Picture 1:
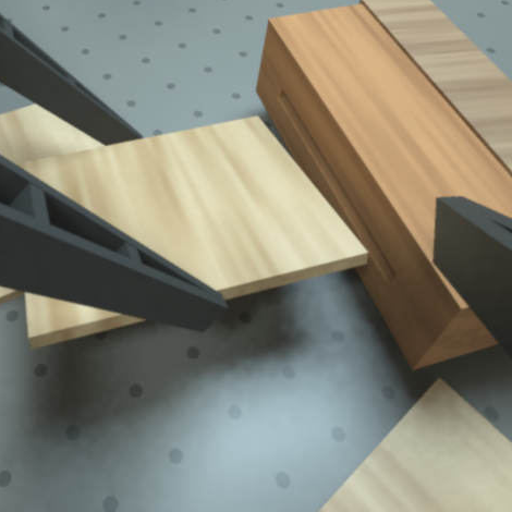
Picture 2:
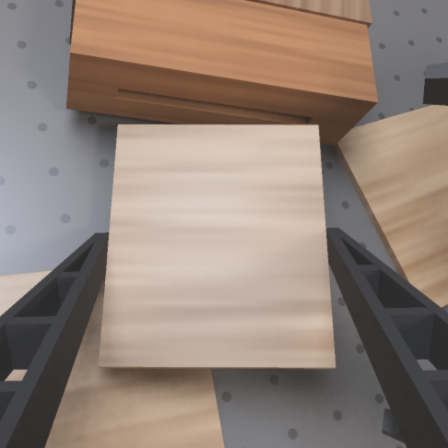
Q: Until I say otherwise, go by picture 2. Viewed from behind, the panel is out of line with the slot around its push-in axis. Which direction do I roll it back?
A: Clockwise
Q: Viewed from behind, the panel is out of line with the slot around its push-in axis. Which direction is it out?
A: Counterclockwise
